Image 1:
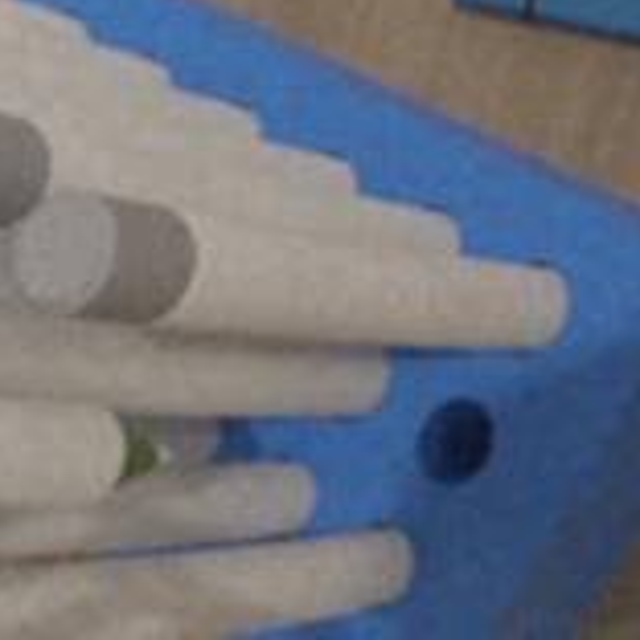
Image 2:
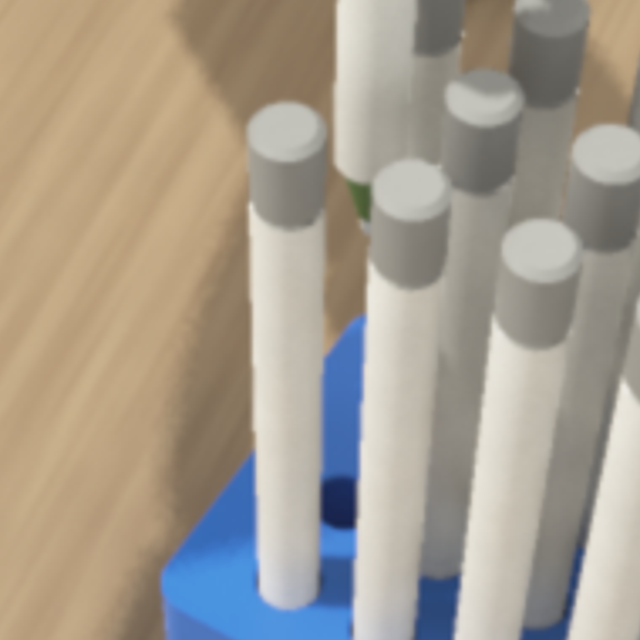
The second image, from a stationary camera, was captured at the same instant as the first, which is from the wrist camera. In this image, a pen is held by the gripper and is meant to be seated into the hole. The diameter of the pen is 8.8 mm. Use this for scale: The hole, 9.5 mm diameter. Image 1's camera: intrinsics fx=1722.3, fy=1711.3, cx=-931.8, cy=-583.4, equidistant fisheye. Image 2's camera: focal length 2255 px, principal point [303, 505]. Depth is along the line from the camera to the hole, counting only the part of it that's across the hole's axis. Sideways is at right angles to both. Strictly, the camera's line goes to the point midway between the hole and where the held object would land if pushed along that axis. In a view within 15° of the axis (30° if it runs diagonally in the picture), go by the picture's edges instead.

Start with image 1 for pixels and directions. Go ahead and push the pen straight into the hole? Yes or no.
No. Shift the pen 1.6 mm towards the camera. Then guide it straight in.
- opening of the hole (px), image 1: [453, 442]
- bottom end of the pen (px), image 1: [167, 456]
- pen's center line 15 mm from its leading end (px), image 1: [70, 456]
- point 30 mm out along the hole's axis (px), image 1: [343, 449]
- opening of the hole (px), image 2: [345, 501]
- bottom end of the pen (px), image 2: [367, 231]
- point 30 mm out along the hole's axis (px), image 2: [349, 383]
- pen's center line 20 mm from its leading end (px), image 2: [371, 123]
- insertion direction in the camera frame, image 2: [0.00, 0.54, 0.84]
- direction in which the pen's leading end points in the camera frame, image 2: [0.00, 0.54, 0.84]
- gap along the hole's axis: 62.2 mm
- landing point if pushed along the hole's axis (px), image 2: [356, 500]
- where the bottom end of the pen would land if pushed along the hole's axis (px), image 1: [440, 444]
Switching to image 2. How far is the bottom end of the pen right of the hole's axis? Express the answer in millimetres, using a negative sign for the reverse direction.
1.6
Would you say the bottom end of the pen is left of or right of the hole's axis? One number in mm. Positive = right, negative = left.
1.6
